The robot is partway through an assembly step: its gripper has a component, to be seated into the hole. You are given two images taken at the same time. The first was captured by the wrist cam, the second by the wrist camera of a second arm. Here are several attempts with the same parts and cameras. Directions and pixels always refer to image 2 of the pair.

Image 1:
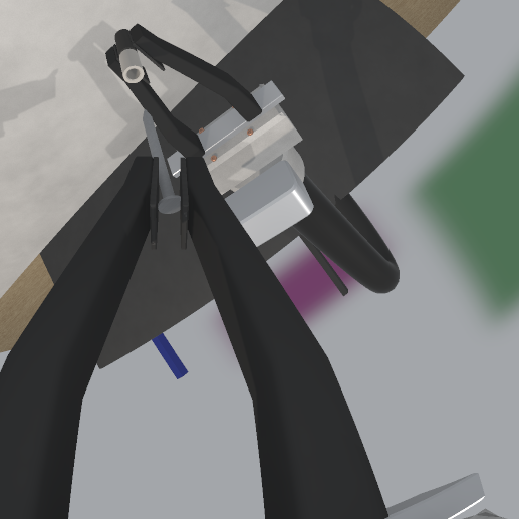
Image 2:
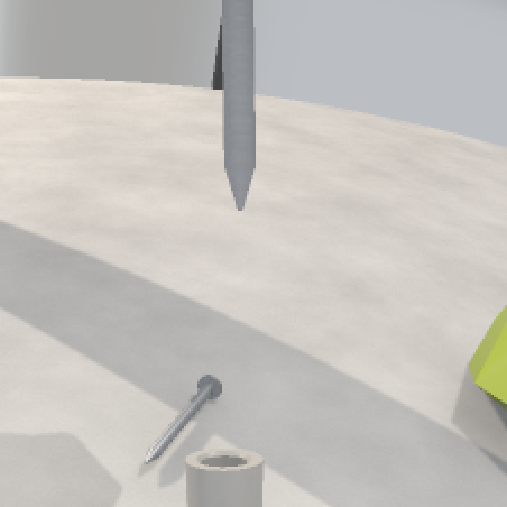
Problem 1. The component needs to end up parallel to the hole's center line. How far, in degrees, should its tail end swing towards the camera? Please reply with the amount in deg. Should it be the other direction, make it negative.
0
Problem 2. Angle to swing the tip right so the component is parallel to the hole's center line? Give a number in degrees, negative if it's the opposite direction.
0
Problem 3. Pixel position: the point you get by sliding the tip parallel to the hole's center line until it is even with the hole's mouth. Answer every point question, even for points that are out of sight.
(241, 453)

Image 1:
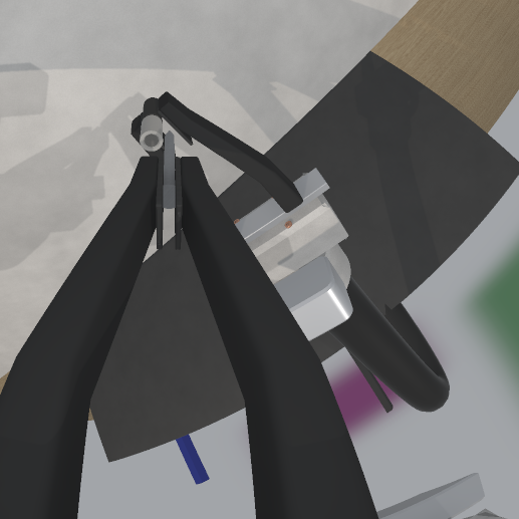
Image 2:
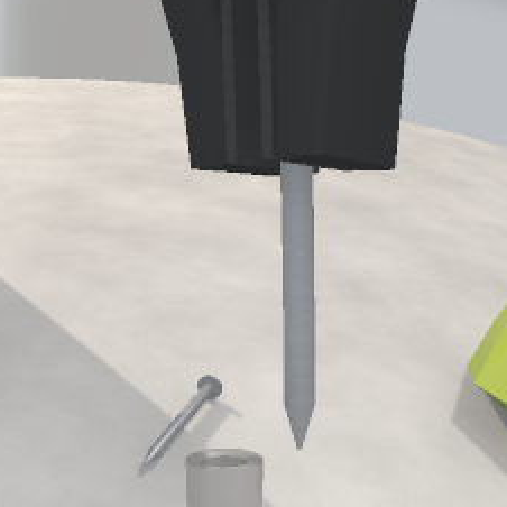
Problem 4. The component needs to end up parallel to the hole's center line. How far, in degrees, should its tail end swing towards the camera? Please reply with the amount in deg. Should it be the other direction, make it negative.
2
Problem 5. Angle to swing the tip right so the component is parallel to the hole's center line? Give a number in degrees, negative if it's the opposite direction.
-1
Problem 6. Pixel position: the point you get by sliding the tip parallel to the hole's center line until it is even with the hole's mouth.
(299, 461)

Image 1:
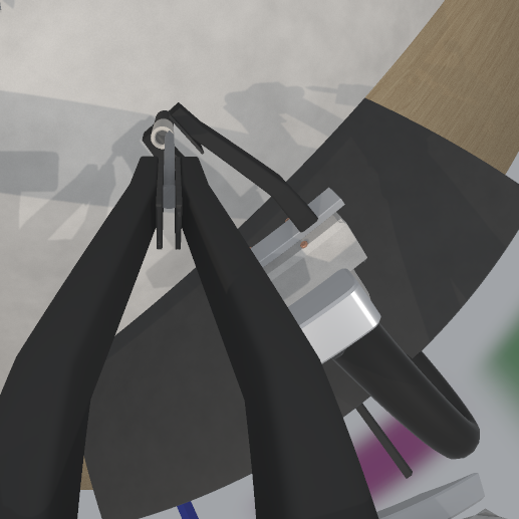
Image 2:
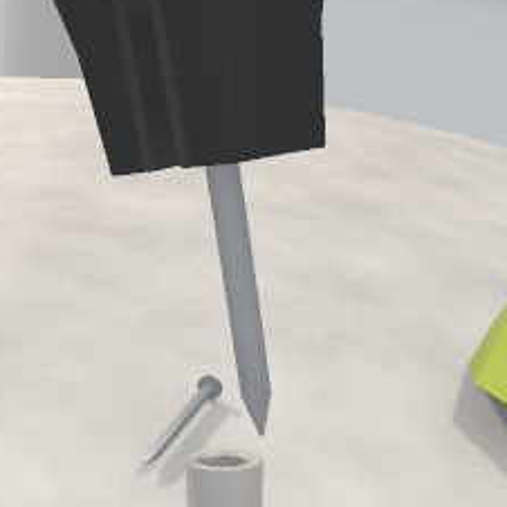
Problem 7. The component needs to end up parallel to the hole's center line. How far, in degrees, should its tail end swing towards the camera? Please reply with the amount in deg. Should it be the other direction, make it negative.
-9
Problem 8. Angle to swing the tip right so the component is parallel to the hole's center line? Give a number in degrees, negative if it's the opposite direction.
-8
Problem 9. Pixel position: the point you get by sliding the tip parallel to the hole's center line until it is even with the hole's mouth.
(261, 456)
